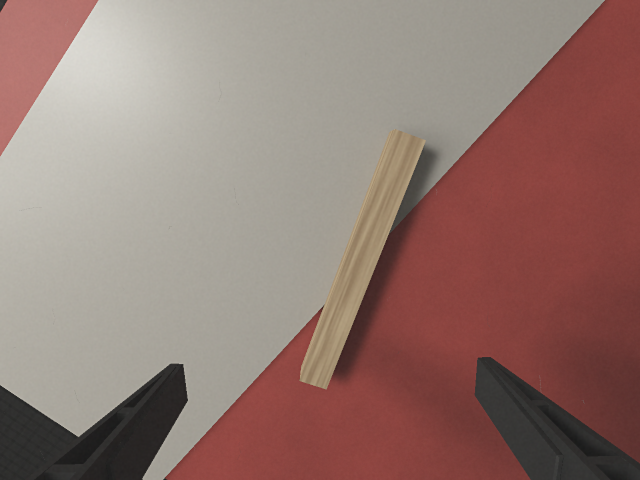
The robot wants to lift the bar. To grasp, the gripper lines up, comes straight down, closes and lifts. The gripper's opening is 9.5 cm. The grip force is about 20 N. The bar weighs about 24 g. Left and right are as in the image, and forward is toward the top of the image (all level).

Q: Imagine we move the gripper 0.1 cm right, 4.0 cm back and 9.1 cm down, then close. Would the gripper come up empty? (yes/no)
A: no
